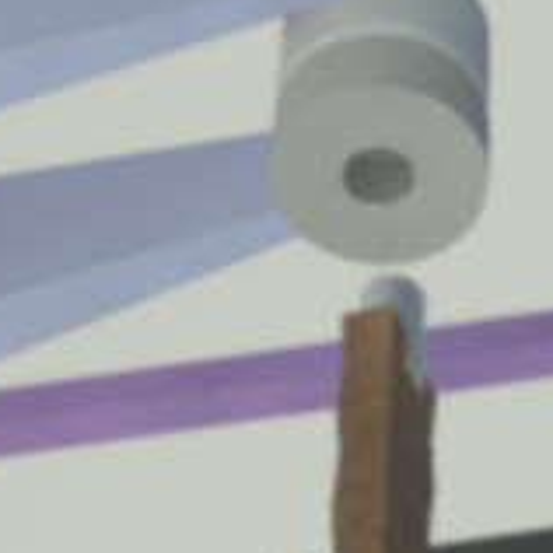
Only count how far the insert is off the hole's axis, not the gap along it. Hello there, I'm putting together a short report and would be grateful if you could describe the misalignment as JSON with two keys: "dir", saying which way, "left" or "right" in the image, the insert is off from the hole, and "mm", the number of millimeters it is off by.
{"dir": "right", "mm": 1.6}
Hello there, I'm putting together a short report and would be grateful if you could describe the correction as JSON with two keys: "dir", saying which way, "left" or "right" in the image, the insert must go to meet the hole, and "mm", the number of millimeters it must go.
{"dir": "left", "mm": 1.6}
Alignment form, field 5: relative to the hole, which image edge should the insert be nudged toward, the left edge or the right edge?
Left edge
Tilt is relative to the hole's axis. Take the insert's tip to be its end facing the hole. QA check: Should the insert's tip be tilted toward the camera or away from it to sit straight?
The tip should be tilted 5° away from the camera.
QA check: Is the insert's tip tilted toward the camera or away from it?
The tip is tilted 5° toward the camera.
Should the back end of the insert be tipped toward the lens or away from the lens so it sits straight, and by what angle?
Toward the lens, 5°
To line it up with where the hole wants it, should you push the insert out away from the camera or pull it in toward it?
Push out
